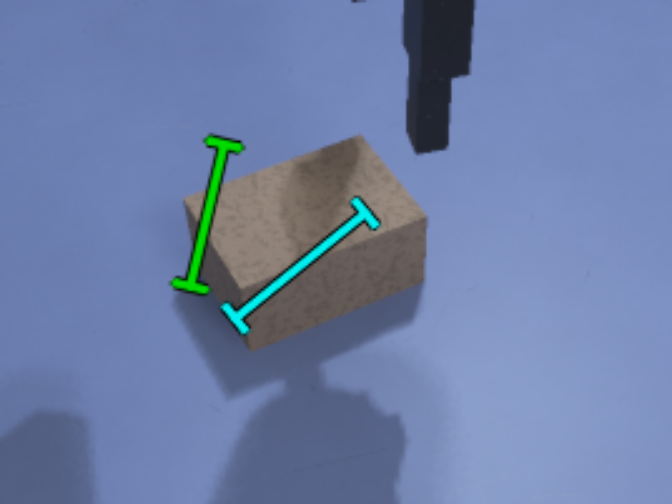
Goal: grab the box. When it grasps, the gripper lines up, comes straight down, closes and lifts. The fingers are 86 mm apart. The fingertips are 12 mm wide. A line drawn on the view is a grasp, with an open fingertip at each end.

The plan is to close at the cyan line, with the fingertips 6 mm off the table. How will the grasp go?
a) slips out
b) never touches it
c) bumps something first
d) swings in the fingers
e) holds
c
